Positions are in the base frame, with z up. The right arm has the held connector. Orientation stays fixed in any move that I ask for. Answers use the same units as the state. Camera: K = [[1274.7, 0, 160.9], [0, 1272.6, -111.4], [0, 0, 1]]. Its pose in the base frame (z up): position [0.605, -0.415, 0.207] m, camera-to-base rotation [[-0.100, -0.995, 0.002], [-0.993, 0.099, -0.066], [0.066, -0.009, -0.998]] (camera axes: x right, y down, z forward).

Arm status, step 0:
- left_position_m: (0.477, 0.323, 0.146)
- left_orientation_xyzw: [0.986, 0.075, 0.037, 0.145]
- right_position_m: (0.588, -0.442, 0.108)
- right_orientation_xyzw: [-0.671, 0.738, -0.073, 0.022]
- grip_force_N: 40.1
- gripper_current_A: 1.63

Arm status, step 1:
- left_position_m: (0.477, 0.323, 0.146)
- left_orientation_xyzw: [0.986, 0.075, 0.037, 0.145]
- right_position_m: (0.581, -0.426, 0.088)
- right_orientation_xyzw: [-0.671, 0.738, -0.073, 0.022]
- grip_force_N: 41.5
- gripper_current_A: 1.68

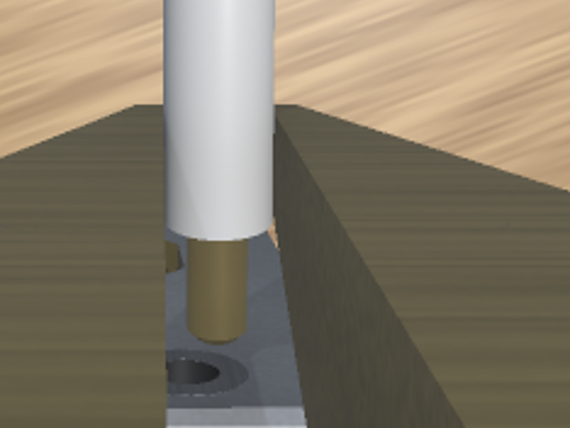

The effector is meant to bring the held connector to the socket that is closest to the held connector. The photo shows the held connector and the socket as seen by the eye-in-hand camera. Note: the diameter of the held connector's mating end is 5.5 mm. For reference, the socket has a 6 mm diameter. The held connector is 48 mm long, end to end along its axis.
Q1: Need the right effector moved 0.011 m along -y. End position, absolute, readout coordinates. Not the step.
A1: (0.581, -0.437, 0.088)
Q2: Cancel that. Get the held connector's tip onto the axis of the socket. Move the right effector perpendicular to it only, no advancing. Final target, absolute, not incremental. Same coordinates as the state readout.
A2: (0.581, -0.423, 0.092)
